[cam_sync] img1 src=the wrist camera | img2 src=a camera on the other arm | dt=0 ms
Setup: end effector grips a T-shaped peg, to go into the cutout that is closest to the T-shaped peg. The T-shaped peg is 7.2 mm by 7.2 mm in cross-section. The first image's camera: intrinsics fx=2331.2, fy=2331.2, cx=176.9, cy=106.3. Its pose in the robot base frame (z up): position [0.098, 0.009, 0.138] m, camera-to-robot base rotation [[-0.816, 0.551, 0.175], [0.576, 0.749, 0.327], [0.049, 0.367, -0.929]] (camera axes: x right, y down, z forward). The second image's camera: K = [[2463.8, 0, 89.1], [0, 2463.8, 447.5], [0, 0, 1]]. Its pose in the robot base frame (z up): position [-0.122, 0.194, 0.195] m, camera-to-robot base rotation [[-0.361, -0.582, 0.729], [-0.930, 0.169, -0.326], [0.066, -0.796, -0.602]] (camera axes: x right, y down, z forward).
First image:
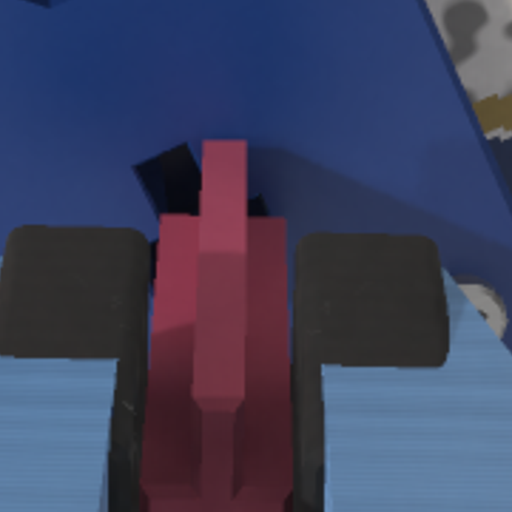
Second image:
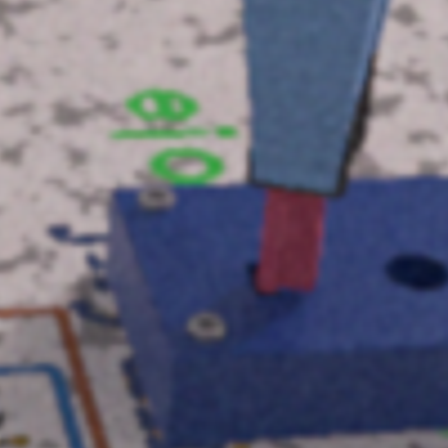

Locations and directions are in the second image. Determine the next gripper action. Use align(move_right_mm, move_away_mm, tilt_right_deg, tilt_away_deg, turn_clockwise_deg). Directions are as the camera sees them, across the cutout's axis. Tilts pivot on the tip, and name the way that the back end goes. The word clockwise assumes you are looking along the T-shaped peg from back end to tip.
align(-1.2, 2.0, 2, -5, -25)
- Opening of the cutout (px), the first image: (190, 213)
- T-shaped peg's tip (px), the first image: (223, 193)
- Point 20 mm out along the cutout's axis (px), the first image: (211, 376)
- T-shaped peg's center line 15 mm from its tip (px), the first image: (220, 319)
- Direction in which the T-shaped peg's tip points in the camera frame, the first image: [0.03, -0.40, 0.92]
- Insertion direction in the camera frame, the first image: [-0.05, -0.37, 0.93]
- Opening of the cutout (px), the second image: (279, 278)
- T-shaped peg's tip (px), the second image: (288, 284)
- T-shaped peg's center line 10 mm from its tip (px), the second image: (295, 218)
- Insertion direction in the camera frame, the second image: [-0.07, 0.80, 0.60]
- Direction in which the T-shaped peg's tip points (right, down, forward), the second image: [-0.05, 0.84, 0.53]
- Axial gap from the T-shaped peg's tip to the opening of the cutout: 1 mm
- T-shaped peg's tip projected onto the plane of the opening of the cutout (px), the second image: (287, 287)
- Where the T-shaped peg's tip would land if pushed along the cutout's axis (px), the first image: (222, 190)
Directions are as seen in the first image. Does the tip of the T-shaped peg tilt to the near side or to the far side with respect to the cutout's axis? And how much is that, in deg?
1° to the near side
